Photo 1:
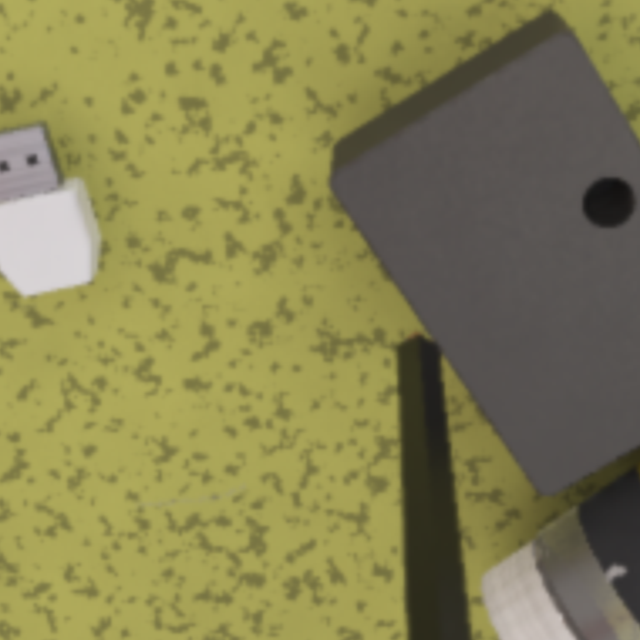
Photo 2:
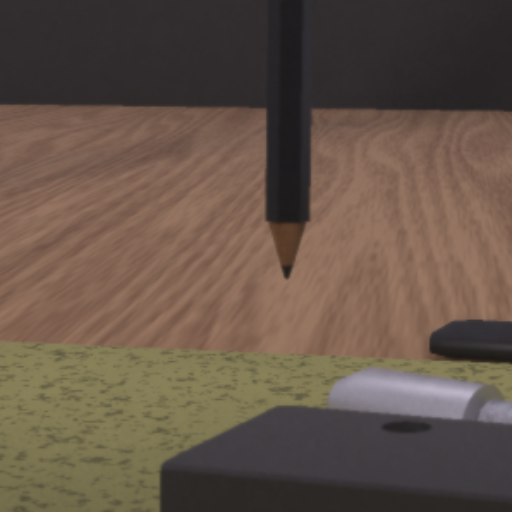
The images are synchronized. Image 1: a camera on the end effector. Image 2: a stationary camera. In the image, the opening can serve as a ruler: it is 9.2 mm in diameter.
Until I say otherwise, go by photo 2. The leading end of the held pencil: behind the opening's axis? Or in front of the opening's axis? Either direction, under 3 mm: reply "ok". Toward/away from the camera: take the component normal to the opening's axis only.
In front
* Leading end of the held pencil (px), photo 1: (416, 333)
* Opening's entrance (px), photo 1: (609, 202)
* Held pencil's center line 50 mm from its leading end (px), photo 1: (427, 485)
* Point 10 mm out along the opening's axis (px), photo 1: (618, 220)
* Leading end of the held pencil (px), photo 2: (286, 278)
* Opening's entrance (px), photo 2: (406, 427)
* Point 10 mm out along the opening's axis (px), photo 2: (407, 371)
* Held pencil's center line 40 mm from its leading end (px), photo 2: (290, 33)
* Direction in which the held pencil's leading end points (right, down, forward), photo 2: [-0.02, 1.00, 0.02]
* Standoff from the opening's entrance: 31.1 mm
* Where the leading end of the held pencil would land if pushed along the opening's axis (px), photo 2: (284, 468)
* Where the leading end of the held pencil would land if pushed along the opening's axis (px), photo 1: (411, 266)

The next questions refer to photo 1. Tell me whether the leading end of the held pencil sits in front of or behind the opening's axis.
Behind

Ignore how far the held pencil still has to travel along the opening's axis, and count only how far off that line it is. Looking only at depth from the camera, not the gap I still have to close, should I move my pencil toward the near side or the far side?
Toward the near side.

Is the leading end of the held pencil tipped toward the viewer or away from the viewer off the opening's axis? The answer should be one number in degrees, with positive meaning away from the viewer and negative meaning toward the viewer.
0
